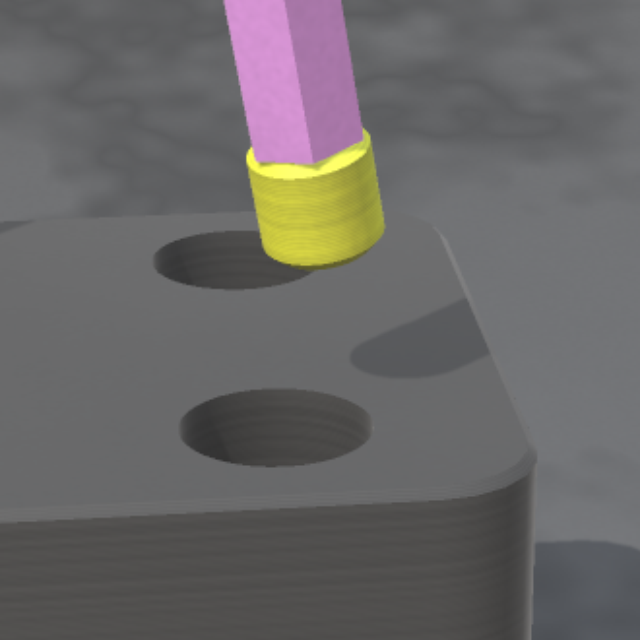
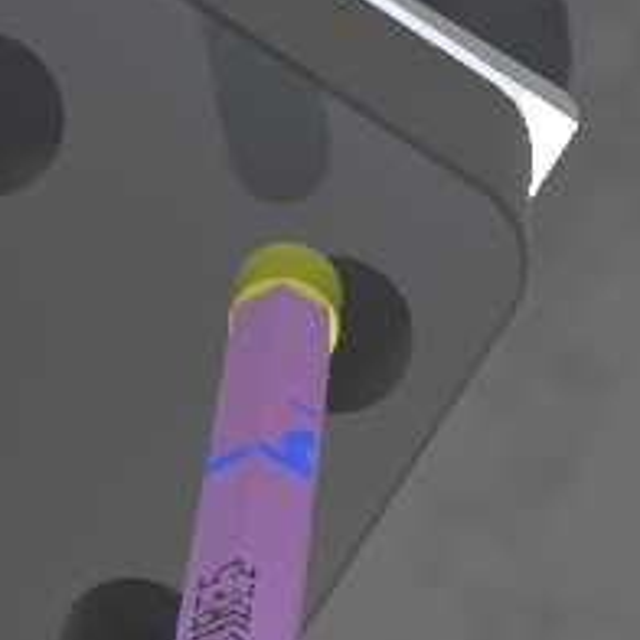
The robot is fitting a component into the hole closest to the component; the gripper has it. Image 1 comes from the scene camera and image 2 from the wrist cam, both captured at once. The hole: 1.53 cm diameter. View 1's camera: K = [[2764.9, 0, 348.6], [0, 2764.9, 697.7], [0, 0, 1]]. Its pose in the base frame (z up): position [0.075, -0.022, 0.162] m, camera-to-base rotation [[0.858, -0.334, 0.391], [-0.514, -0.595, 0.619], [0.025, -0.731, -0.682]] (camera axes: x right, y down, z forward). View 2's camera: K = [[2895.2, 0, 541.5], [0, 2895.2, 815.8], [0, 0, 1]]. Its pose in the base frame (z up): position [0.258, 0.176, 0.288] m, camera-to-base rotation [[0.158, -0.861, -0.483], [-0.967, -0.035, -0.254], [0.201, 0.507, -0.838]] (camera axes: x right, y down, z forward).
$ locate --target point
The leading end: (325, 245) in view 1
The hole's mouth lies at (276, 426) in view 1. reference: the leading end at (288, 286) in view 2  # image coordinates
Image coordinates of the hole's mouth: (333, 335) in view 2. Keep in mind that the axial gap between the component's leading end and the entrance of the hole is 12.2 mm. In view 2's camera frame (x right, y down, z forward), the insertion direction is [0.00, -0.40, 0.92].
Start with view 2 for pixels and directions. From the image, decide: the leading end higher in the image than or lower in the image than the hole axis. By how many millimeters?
7.5 mm higher

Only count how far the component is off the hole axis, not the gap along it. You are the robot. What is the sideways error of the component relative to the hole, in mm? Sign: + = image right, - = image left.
-3.0 mm

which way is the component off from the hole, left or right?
left

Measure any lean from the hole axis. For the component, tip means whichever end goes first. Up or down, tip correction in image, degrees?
Down 11.9°

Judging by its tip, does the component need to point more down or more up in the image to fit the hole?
down

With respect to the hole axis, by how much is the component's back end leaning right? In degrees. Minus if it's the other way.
0.7
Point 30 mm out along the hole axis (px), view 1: (269, 45)
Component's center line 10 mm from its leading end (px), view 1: (304, 129)
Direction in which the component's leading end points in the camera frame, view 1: [0.15, 0.79, 0.60]
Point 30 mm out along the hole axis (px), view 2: (309, 422)
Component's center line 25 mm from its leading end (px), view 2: (270, 416)
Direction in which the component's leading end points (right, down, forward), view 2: [-0.01, -0.58, 0.82]
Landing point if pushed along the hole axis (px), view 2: (299, 256)
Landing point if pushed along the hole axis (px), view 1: (326, 391)

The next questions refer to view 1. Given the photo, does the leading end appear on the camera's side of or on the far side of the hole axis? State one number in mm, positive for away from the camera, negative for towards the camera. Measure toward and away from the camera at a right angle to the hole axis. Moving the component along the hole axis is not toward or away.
7.0

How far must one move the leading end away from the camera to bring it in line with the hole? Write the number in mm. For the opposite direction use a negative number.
-7.0
